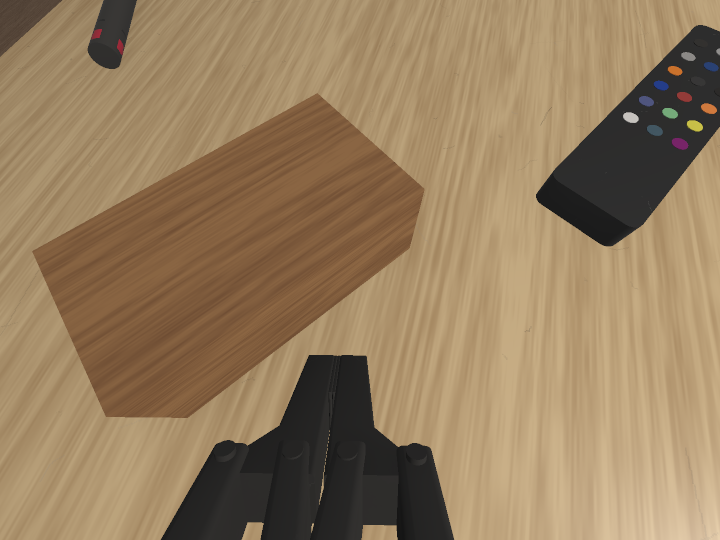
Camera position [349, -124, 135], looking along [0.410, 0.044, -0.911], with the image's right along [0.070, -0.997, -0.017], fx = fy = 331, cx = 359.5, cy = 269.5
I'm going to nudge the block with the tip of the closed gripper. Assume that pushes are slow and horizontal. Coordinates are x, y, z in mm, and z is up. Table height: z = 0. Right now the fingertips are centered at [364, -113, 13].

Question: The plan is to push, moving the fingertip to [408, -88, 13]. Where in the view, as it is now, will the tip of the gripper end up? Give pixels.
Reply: [289, 256]

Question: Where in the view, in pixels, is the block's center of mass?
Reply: [254, 249]

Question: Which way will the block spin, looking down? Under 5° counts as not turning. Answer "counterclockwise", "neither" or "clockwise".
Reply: counterclockwise
